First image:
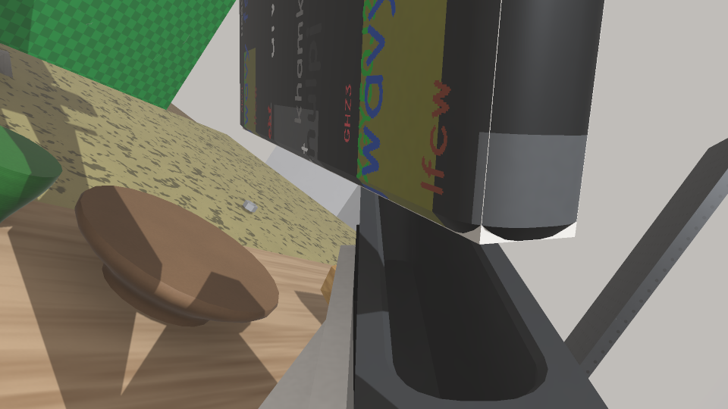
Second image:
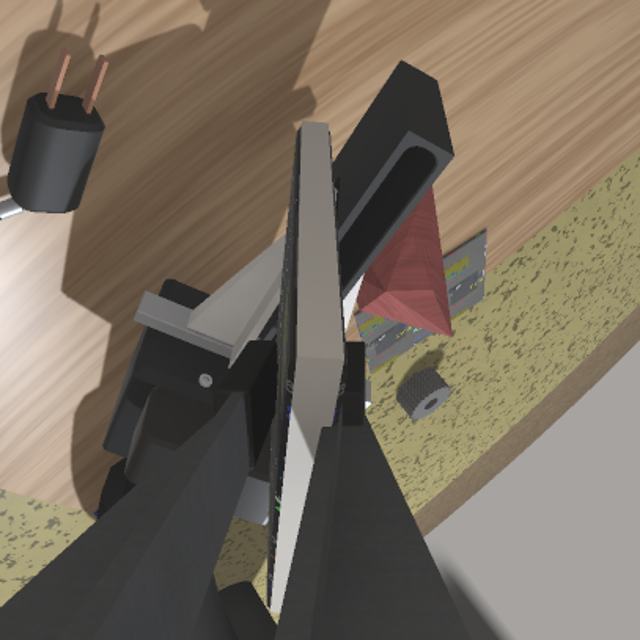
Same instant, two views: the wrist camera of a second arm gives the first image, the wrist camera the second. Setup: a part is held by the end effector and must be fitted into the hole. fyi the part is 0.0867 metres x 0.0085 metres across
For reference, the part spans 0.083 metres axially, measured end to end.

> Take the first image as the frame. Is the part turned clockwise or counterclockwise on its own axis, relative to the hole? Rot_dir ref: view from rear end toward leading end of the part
Counterclockwise

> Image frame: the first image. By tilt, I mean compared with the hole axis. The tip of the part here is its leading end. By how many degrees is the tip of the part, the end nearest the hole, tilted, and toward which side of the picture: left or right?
2° to the left

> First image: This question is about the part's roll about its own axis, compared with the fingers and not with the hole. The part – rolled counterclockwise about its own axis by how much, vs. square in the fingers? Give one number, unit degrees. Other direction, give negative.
-9

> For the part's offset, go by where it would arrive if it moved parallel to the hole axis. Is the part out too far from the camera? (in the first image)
No

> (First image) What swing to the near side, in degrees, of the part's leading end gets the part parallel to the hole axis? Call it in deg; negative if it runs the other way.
-6

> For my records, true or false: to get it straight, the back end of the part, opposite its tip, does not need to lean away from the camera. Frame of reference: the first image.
True

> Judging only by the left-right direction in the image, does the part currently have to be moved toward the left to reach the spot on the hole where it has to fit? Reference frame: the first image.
No

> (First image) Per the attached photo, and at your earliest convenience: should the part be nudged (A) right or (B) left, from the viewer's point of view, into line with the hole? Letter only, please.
A
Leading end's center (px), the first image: (316, 152)
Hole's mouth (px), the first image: (410, 187)
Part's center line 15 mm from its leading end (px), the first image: (318, 33)
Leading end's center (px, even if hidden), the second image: (297, 264)
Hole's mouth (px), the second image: (343, 263)
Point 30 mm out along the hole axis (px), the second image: (338, 337)
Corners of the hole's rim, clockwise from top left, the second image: (410, 143), (440, 160), (293, 355), (268, 345)
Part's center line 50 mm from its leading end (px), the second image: (296, 395)
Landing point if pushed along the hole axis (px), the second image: (299, 252)
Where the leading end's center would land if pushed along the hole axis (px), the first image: (317, 193)

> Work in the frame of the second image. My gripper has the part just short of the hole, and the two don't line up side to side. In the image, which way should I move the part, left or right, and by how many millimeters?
Right, 12.9 mm

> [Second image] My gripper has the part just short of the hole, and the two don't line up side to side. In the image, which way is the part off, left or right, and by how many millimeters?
Left, 12.9 mm

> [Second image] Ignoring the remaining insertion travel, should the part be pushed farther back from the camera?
Yes.

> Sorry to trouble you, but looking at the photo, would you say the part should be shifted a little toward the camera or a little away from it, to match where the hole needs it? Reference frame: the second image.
away
